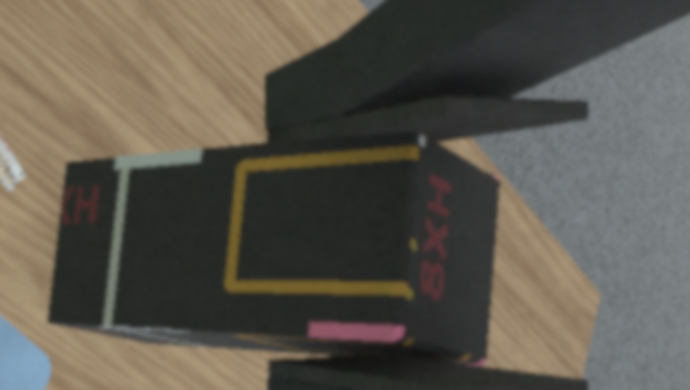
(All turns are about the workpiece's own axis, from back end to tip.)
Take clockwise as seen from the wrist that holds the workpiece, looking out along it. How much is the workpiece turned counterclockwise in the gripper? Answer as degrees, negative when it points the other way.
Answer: -10.7
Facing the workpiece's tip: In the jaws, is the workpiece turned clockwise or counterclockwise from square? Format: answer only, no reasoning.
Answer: Counterclockwise
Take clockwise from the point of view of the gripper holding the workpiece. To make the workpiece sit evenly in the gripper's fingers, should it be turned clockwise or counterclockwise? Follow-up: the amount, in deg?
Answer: 10.7° counterclockwise
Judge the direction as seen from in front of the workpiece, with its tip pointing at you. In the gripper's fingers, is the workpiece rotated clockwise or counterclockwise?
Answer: Counterclockwise
